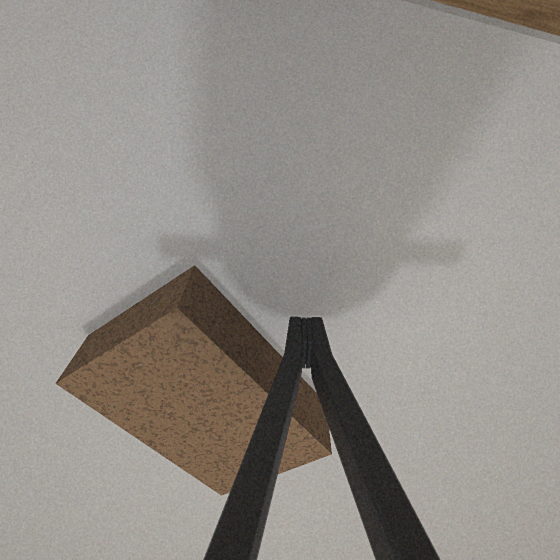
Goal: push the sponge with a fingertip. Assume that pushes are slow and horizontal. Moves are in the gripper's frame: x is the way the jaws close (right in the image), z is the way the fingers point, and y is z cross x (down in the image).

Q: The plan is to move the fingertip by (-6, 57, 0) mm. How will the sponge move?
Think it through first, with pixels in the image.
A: The push goes from (305, 330) to (285, 419).
In the image, it goes mostly down.
The center of mass is at (209, 394).
The push's line passes right of the center of mass.
Pushing down, right of the center of mass, turns it clockwise.
Answer: It slides, and turns clockwise by about 20° (seen from above).

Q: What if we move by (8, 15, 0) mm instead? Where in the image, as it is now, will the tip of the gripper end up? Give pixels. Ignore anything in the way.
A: (322, 358)

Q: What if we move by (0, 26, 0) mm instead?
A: (301, 376)

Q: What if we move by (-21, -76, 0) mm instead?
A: (247, 129)

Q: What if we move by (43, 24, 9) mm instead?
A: (395, 359)

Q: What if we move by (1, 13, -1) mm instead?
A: (305, 356)

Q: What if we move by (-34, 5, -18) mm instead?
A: (213, 370)
